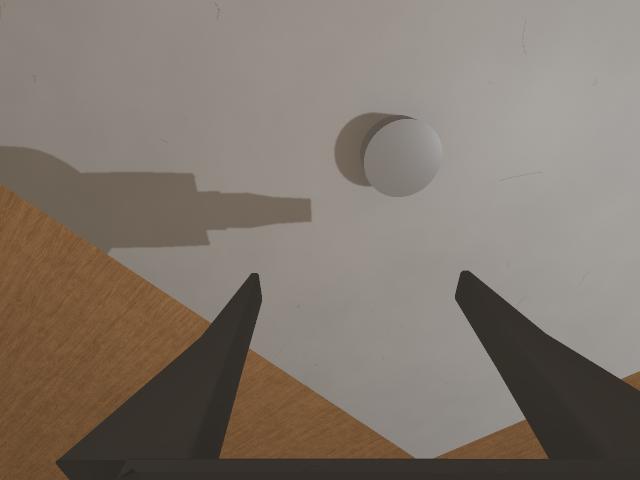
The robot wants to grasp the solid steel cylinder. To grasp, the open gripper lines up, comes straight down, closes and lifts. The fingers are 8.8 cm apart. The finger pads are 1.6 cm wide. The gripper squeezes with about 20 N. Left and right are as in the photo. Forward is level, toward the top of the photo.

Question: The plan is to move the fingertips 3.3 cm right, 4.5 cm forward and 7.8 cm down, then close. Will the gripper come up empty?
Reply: No.

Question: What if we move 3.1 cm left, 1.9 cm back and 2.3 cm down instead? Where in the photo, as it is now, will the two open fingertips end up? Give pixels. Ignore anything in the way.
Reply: [215, 287] and [375, 285]

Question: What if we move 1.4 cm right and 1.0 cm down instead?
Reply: [292, 273] and [478, 271]

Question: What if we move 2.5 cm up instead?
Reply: [247, 327] and [485, 325]

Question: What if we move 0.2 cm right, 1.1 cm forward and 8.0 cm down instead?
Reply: [284, 201] and [415, 198]
